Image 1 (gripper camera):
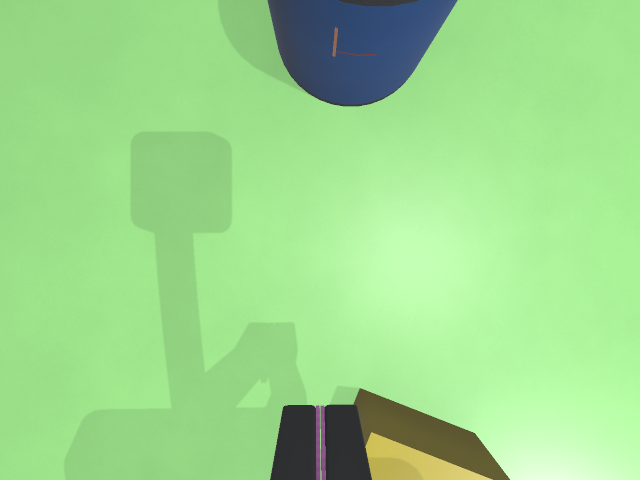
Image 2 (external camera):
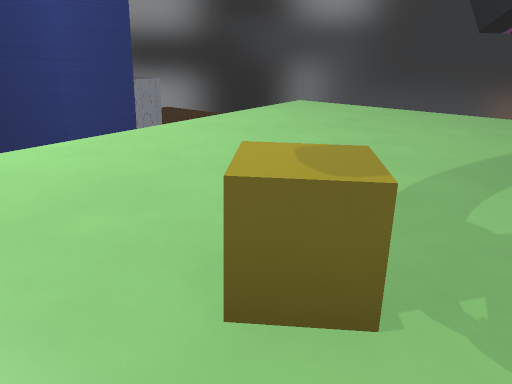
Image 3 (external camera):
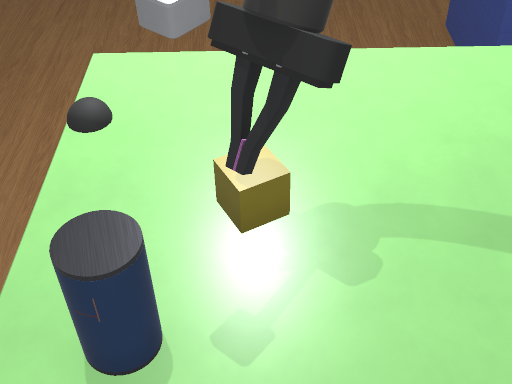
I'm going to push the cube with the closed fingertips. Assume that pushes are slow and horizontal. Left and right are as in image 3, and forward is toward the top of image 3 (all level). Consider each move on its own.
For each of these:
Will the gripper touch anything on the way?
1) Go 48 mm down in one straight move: No.
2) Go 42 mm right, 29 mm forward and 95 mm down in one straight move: Yes.
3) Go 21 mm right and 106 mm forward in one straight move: No.
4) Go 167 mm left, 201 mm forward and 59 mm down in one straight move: No.
